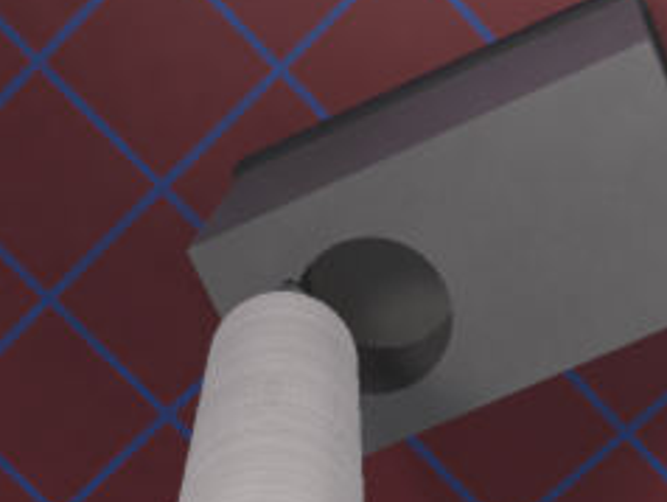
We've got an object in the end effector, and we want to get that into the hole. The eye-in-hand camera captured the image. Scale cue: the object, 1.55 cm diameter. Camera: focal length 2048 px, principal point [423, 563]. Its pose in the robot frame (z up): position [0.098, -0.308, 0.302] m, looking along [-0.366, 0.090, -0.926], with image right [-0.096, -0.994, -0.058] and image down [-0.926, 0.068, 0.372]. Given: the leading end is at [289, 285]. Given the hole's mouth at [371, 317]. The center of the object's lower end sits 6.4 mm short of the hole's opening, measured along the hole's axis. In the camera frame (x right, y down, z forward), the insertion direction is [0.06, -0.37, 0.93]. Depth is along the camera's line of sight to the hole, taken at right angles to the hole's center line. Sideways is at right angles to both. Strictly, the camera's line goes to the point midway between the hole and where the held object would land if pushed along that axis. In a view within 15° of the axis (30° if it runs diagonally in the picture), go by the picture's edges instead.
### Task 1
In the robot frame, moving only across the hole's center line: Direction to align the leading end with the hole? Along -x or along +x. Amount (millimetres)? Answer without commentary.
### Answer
6 mm -x

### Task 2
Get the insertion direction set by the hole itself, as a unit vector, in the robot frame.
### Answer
[0.00, 0.00, -1.00]

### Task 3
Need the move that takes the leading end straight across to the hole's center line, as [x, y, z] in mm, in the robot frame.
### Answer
[-6.3, -8.8, 0.0]

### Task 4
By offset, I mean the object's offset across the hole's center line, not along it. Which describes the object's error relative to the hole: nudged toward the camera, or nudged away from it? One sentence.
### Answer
It's nudged toward the camera.

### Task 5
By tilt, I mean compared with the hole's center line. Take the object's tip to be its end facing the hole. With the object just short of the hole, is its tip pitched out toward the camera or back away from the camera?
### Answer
Back away from the camera

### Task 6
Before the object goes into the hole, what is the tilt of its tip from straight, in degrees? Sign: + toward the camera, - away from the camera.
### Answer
-3°

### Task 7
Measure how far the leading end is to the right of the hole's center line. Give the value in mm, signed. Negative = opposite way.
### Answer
-11

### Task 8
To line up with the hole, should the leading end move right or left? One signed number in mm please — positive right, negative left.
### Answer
+11

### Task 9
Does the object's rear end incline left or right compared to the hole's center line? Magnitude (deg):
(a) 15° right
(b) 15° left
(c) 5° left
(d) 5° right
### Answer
d

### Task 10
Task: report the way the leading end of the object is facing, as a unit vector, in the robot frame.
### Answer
[0.00, 0.10, -0.99]
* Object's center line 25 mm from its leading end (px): [285, 340]
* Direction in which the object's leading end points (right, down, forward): [-0.04, -0.37, 0.93]
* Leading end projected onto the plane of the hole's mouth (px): [295, 273]
